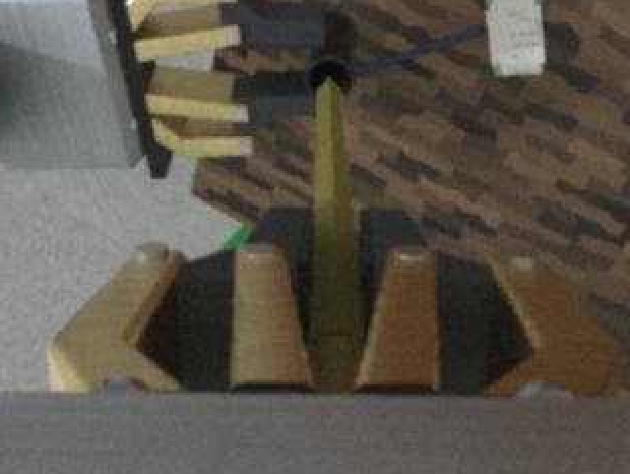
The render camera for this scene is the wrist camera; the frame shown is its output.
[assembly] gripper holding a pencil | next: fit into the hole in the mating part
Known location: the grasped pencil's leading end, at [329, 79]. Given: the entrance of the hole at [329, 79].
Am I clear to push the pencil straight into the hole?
No. Tilt the pencil's back end 11 degrees farther from the camera, pivoting on its leading end. Then guide it straight in.

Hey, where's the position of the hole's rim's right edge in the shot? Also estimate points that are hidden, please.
[350, 80]

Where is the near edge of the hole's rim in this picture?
[329, 60]

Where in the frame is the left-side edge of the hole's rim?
[308, 79]

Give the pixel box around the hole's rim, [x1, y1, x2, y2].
[308, 60, 350, 98]

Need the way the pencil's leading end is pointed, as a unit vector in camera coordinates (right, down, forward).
[-0.02, -0.45, 0.89]

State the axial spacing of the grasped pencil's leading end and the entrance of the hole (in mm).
1.0

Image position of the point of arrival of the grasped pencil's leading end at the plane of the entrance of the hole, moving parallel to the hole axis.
[329, 77]
